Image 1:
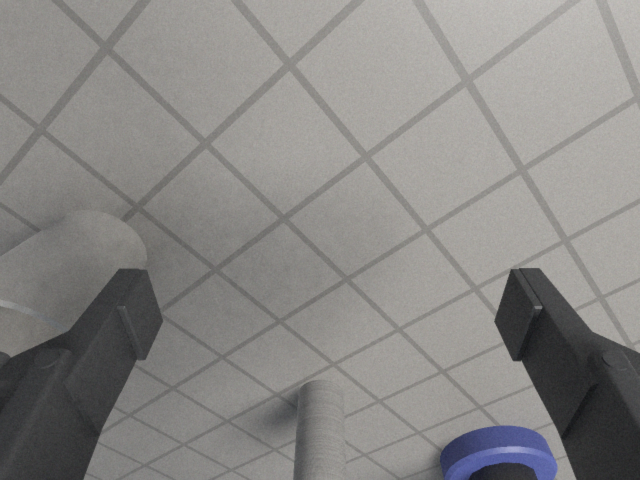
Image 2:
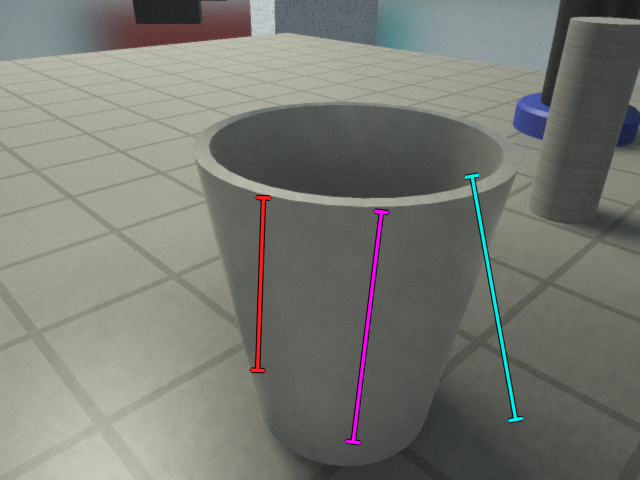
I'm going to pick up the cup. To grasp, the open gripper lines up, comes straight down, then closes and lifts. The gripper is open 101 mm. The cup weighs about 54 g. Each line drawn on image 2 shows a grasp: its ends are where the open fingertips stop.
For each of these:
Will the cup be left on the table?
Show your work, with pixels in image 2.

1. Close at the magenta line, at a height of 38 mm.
Open fingertips: (353, 442) and (381, 211)
Way in: clear.
The fingers overlap it by 42 mm from their tips.
Width at the pads: 67 mm
Once gripped, the pads press on it head-on.
Weight: about 54 g
Center of mass: (347, 291), 7 mm horizontally from the middle of where it's gripped
The pads can hold that.
Answer: No.
